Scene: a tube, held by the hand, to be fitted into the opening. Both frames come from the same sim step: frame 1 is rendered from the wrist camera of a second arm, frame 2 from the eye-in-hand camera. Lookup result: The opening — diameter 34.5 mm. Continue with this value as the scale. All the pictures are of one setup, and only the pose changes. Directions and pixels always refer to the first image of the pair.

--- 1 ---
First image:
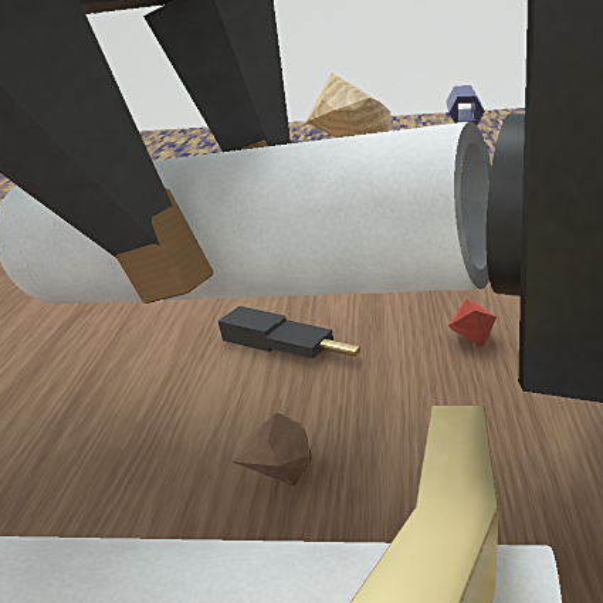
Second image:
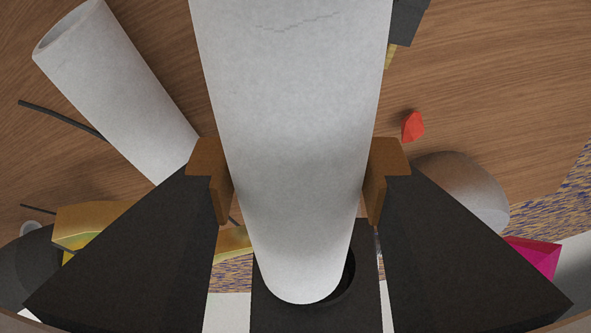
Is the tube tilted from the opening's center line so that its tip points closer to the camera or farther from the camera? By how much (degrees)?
closer, 1°
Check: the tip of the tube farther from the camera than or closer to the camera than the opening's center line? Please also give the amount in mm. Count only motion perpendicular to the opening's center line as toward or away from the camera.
closer, 6.4 mm
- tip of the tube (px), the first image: (478, 206)
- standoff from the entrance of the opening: 4.6 mm

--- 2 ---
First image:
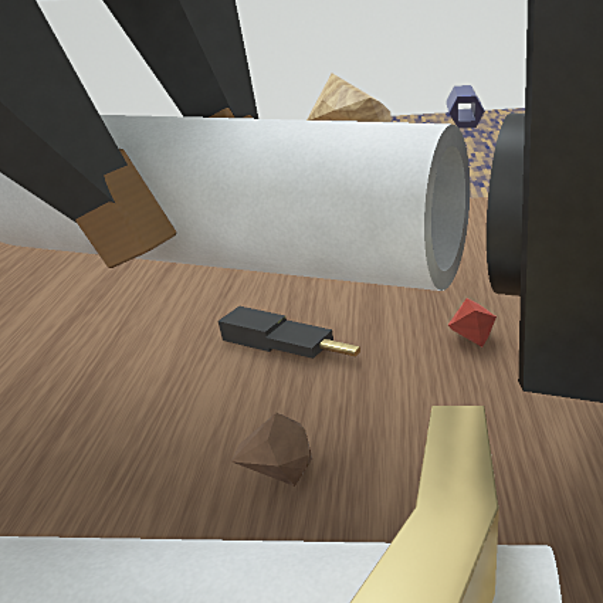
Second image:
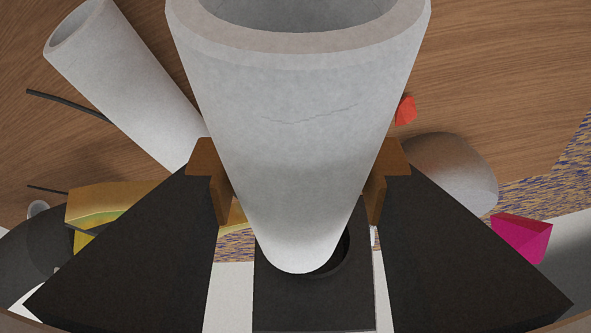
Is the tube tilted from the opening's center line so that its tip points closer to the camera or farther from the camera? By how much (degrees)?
0°
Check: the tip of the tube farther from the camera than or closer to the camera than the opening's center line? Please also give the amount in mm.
closer, 7.3 mm
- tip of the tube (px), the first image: (449, 209)
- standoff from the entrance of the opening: 10.4 mm

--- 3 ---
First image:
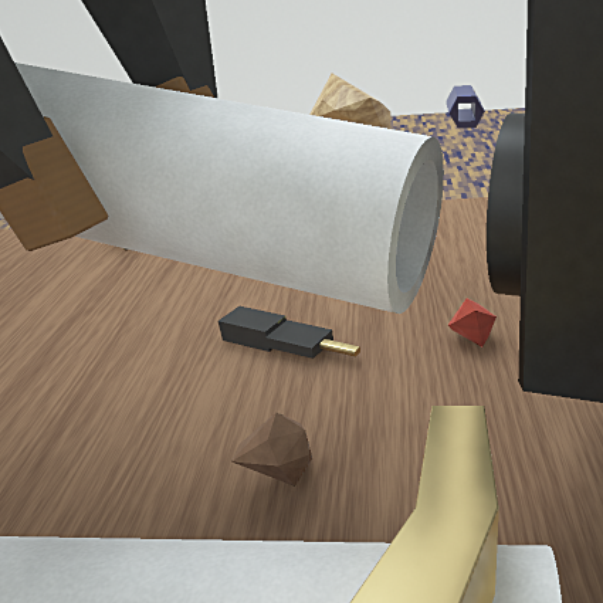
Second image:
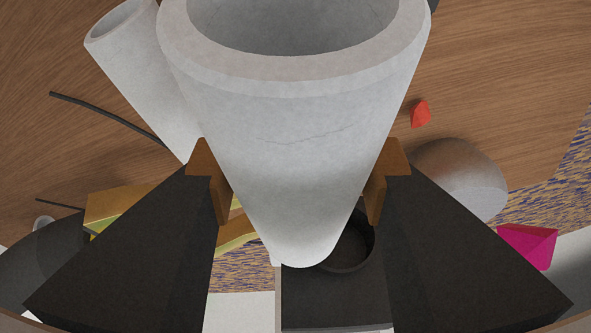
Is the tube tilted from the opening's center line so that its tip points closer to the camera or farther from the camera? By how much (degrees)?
farther, 4°
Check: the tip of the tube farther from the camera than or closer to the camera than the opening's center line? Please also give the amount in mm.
closer, 19.0 mm
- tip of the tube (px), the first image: (418, 227)
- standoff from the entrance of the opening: 13.1 mm

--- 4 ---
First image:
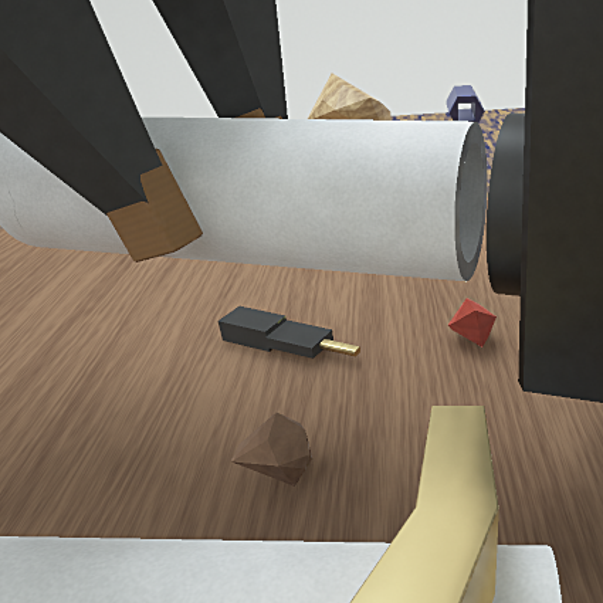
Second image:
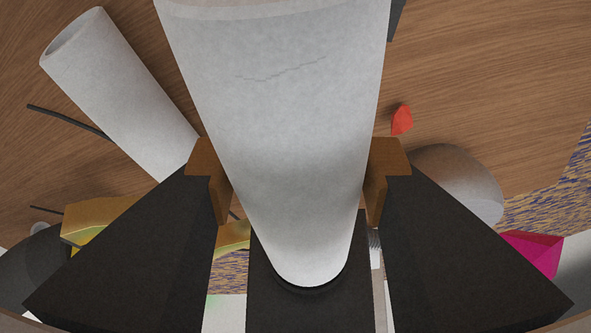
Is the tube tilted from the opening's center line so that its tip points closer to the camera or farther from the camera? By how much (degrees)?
farther, 2°
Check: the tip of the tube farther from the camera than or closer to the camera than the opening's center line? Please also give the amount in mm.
0.0 mm
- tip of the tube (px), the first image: (472, 203)
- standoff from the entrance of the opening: 7.3 mm

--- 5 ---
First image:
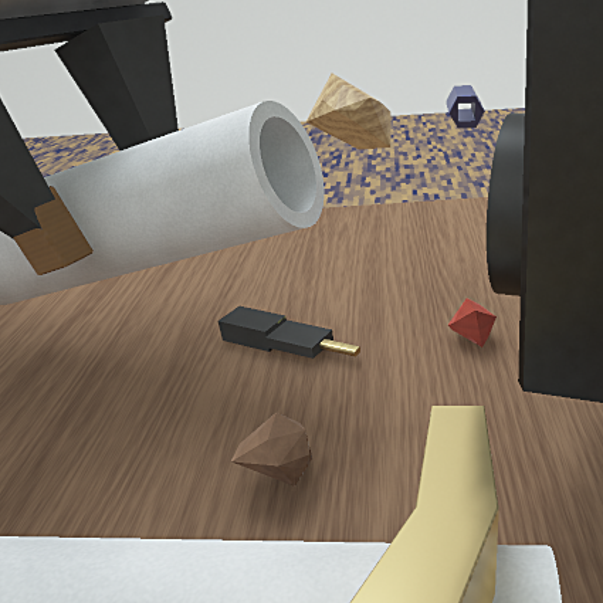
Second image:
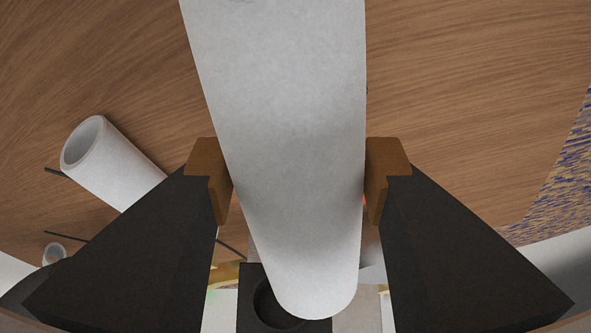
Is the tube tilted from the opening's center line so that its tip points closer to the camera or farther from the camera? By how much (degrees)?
closer, 1°
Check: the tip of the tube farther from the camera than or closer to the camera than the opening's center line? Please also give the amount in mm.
farther, 17.0 mm
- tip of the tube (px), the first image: (289, 165)
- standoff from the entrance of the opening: 61.9 mm

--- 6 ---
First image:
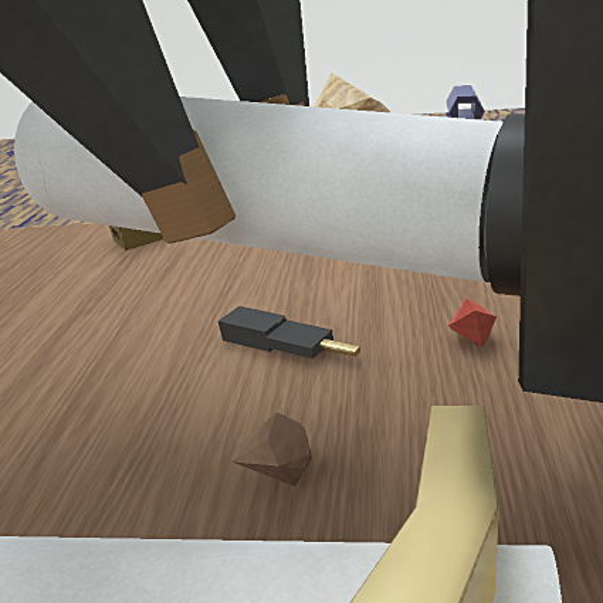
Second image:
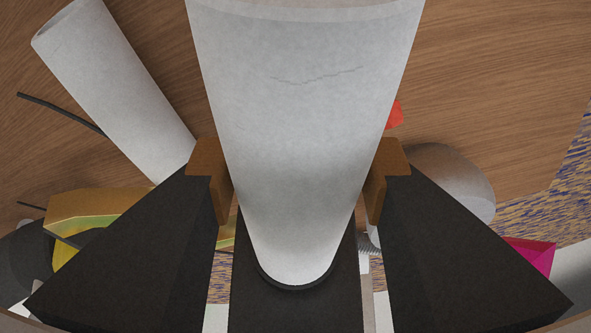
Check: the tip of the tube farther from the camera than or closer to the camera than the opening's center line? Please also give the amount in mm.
farther, 0.1 mm
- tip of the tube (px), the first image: (498, 204)
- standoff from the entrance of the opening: 1.6 mm
